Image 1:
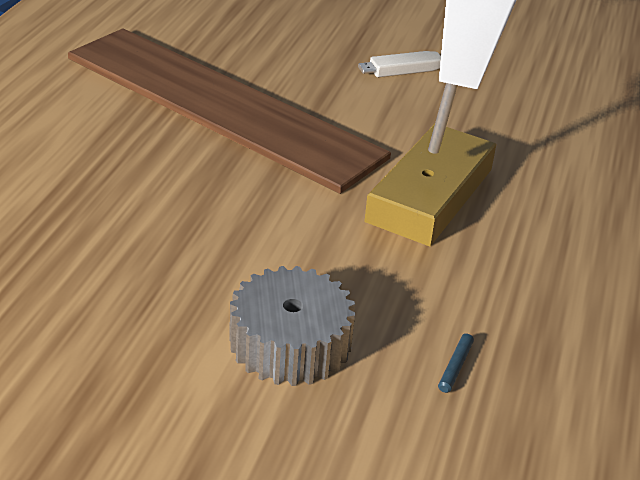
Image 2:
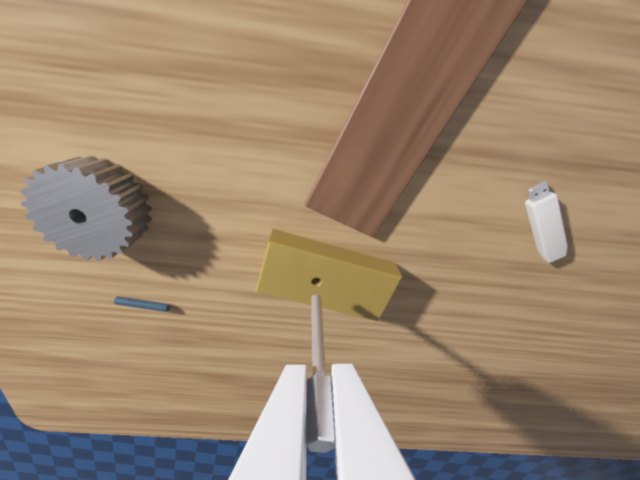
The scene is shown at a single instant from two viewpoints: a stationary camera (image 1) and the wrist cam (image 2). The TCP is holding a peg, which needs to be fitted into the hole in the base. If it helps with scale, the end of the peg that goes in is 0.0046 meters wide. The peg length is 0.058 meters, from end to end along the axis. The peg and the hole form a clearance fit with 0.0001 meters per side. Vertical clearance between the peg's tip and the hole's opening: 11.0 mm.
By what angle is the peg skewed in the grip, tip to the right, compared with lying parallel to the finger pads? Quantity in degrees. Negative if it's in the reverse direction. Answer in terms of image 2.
-1
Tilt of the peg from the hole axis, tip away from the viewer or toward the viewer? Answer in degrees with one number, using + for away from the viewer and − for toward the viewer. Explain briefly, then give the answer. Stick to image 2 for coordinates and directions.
If it were straight, the peg would be seen about 38° from end-on
It's seen about 44° from end-on
Its back end leans 44 - 38 = 6° away from the viewer, so its tip points toward the viewer
=> -6
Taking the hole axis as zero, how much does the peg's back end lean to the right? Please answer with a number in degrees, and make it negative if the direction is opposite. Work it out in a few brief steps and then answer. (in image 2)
Tip at (316, 297)
50 mm back along its center line: (320, 414)
If it were straight, that would be at (317, 405)
The difference has a component of 3.3 px to the right
At about 3.35 px/mm, that's 3.3 / 3.35 = 1.0 mm
Its back end leans asin(1.0 / 50) = 1° that way, so its tip points to the left
=> 1
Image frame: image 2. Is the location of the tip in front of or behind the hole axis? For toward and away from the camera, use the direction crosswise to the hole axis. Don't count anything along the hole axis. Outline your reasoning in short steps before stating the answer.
Image 2: tip at (316, 297), hole at (316, 281)
Image 1: tip at (433, 150), hole at (427, 173)
Let g be the gap along the axis, d the offset away from image 2's camera, and s the offset to the right in image 2
s ≈ 0.0 mm
In image 2 it looks 7.1 mm out along the axis: 0.58 g + 0.82 d = 7.1
In image 1 it looks 9.2 mm out along the axis: 0.83 g - 0.02 d + 0.55 s = 9.2
Solving: g = 11.1 mm, d = 0.8 mm
=> behind
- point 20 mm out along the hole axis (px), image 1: (434, 131)
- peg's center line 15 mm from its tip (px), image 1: (442, 119)
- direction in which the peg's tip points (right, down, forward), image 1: [-0.16, 0.78, 0.60]
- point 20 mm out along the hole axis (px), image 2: (316, 309)
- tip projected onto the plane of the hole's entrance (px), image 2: (316, 283)
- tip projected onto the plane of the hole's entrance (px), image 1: (429, 173)
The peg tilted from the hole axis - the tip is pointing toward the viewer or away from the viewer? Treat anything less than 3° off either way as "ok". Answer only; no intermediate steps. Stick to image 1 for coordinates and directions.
ok
